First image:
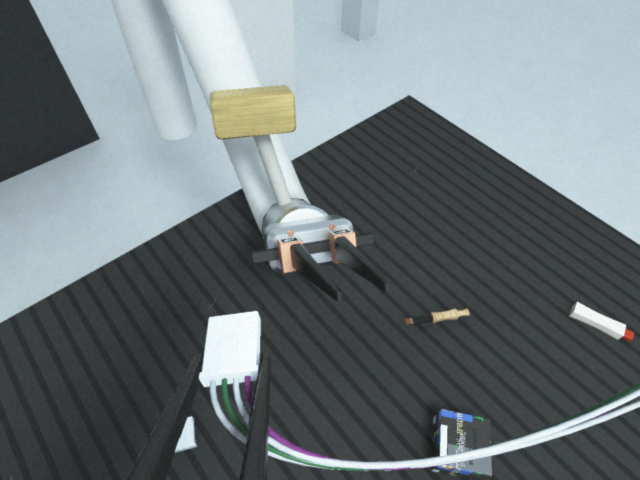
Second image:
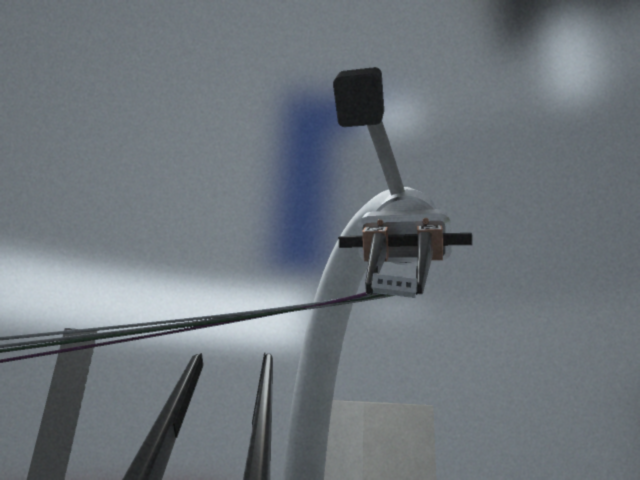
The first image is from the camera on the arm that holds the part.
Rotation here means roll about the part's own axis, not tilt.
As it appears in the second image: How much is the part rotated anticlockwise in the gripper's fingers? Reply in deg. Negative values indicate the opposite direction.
-6.9

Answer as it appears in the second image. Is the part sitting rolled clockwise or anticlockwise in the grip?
clockwise
